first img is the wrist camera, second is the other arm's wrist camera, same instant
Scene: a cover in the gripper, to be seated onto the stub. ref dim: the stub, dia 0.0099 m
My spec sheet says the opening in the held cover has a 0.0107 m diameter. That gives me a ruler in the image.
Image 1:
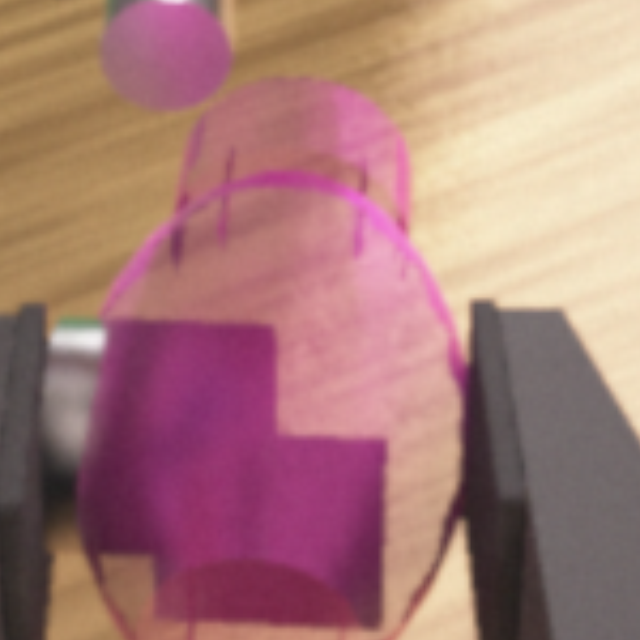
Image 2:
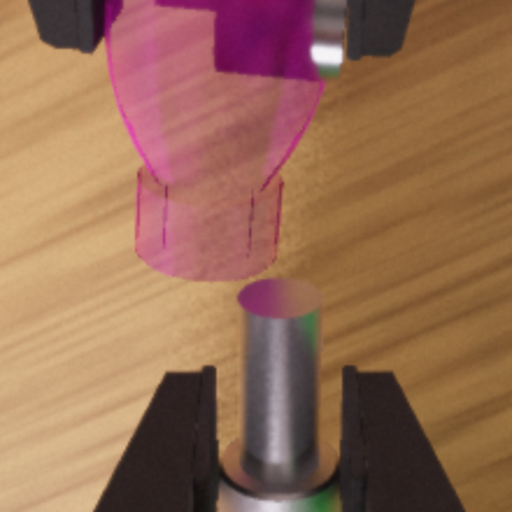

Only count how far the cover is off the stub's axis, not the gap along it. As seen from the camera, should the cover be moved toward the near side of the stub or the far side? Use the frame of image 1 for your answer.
near
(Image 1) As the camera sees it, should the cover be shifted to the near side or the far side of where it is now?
the near side
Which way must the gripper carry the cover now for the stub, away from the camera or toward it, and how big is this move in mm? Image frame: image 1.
Toward the camera, 10 mm.
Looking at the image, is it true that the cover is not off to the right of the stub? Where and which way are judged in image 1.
No
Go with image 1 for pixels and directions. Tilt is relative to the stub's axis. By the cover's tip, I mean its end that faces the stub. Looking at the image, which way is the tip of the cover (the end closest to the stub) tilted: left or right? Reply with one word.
right
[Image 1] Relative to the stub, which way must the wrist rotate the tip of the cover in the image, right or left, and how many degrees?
Left, 4.4 degrees
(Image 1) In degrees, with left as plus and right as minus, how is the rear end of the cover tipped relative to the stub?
+4.4°
